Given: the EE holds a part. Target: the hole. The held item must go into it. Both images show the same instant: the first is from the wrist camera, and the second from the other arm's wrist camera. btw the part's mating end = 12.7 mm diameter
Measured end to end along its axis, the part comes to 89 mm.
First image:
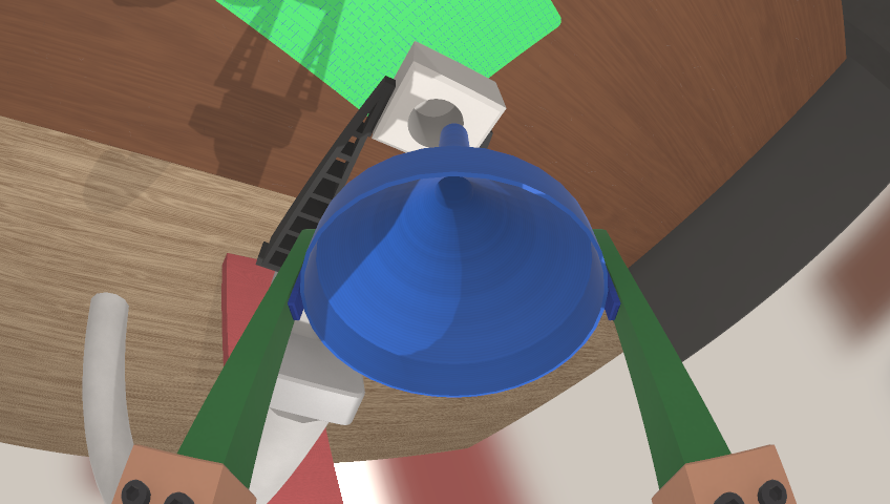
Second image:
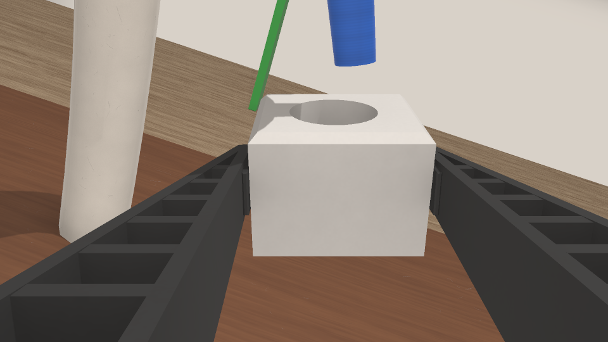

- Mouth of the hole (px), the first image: (435, 124)
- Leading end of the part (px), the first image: (454, 136)
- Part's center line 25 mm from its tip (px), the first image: (454, 165)
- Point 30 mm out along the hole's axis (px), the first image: (438, 164)
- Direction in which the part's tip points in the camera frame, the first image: [0.00, -0.62, 0.78]
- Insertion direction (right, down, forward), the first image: [-0.07, -0.70, 0.71]
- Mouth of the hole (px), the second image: (333, 111)
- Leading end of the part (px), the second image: (355, 62)
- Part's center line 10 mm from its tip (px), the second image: (352, 20)
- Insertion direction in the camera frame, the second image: [0.00, 0.92, 0.40]
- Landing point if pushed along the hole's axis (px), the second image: (353, 107)
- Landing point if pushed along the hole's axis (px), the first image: (452, 122)
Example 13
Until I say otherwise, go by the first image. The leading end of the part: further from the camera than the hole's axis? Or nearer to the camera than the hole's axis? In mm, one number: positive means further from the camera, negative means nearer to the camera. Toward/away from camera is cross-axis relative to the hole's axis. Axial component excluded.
0
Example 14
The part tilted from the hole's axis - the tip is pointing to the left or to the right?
Right
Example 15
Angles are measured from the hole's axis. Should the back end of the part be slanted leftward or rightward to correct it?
It should be slanted rightward.
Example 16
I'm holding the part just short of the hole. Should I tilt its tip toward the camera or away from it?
Toward the camera.
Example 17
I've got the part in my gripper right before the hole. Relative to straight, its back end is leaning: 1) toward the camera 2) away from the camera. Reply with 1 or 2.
1
